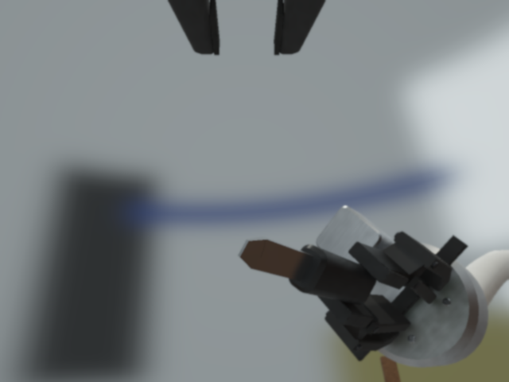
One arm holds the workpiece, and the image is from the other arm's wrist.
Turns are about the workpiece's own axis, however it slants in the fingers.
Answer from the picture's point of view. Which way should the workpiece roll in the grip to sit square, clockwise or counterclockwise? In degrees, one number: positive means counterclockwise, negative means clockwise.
-13
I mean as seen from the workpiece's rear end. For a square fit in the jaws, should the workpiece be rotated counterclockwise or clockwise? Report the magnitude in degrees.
13° counterclockwise
